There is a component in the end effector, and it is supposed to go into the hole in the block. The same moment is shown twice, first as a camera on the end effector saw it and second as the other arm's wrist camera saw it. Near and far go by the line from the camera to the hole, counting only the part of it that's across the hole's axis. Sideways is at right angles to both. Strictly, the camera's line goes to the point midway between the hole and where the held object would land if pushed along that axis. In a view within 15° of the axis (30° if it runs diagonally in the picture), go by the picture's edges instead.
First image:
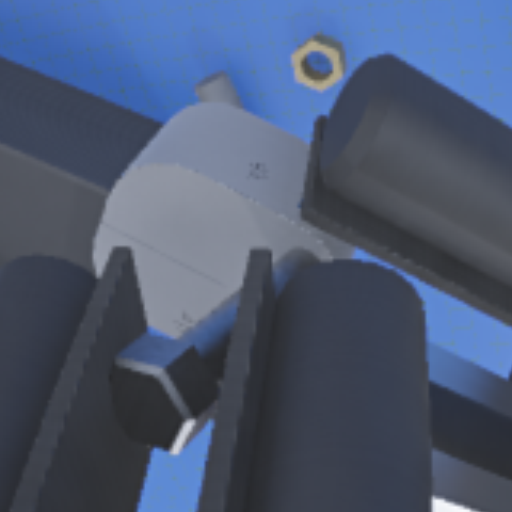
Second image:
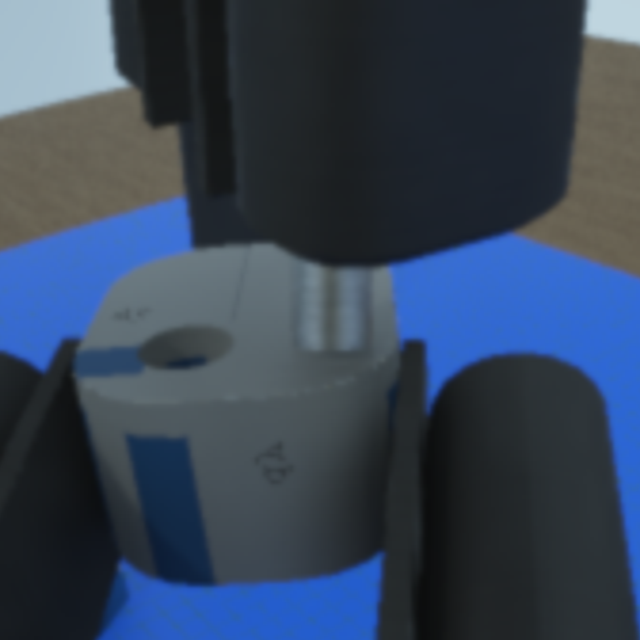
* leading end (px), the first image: x=302, y=272
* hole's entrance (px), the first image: x=247, y=319
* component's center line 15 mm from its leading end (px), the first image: x=231, y=332
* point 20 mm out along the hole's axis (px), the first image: x=191, y=441
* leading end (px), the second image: x=332, y=342
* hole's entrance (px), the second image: x=185, y=346
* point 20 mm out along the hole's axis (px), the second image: x=151, y=80
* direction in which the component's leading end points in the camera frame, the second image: [-0.02, 0.98, 0.20]
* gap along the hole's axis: 1.0 mm
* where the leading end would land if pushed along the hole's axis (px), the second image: x=333, y=354
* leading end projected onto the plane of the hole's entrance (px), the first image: x=305, y=267
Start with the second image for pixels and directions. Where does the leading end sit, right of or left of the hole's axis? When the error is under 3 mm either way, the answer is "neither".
right
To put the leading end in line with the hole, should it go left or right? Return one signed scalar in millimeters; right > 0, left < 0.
-10.7
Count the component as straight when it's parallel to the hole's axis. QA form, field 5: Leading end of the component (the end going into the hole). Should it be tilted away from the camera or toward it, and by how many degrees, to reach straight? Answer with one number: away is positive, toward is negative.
16°
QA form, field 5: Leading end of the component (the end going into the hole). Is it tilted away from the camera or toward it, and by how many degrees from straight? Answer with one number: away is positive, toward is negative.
-16°
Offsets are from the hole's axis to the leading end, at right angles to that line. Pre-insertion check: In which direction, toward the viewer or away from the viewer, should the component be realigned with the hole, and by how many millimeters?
Away from the viewer, 4.3 mm
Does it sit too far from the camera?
No.
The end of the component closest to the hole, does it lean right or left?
It leans left.
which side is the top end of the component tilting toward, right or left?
right
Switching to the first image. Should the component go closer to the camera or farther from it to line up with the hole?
Farther
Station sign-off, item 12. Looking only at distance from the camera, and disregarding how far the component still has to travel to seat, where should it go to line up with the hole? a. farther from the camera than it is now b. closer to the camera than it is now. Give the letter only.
a
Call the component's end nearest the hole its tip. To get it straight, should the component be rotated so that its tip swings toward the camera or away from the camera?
Toward the camera
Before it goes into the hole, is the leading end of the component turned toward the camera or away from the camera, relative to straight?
away
